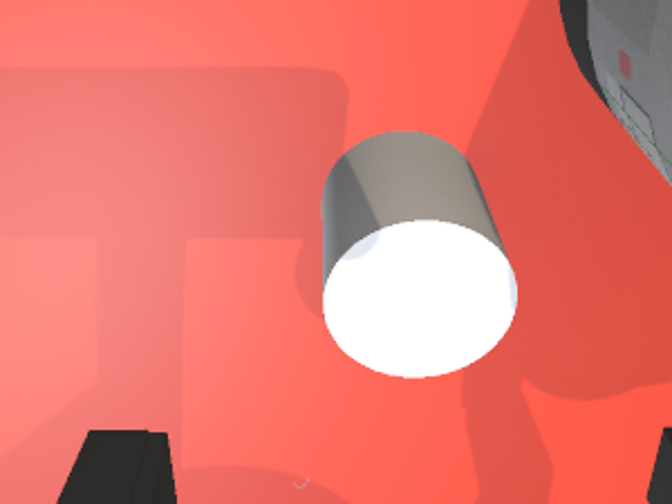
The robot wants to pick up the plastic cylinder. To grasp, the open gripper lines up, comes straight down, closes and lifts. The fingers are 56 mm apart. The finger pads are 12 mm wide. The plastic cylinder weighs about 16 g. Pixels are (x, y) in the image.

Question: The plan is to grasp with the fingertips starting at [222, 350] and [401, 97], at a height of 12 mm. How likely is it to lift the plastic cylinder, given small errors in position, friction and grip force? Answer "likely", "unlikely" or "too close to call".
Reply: unlikely
